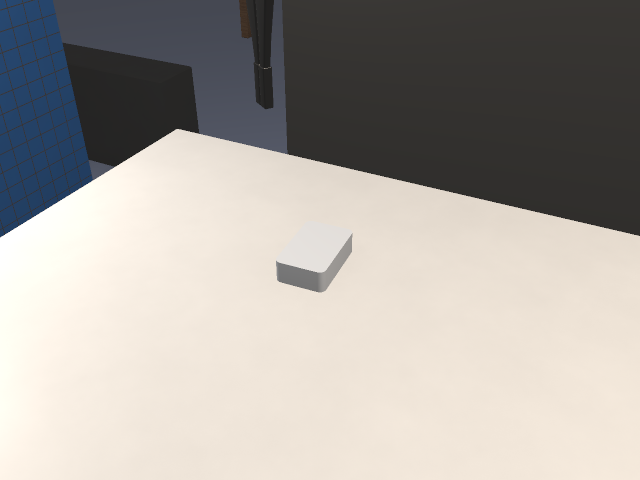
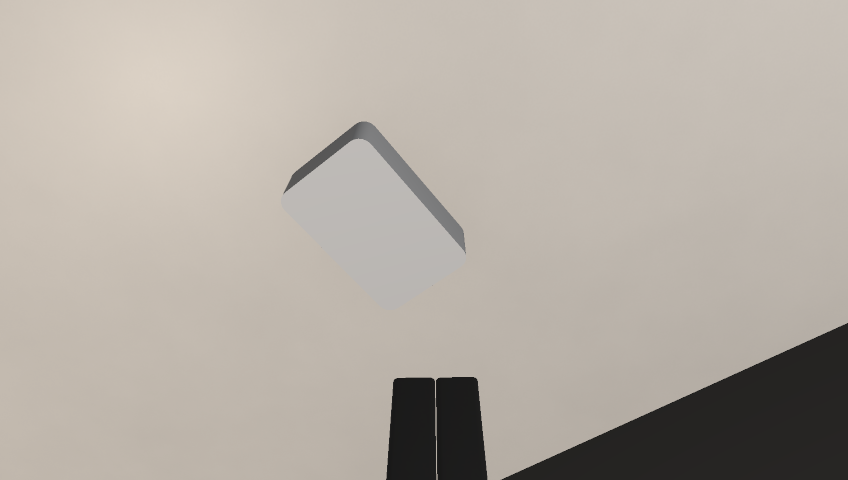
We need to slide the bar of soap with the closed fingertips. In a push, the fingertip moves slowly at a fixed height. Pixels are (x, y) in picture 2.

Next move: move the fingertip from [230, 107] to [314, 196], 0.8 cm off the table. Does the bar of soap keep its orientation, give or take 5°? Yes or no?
No
